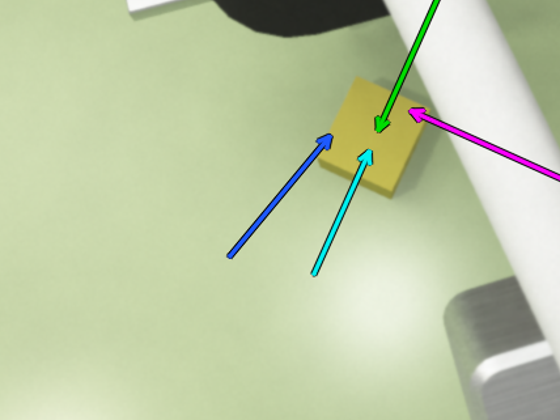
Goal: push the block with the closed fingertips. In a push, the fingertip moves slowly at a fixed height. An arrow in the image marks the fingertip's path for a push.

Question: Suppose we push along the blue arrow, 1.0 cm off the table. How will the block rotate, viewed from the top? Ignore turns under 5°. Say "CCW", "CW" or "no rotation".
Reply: CW
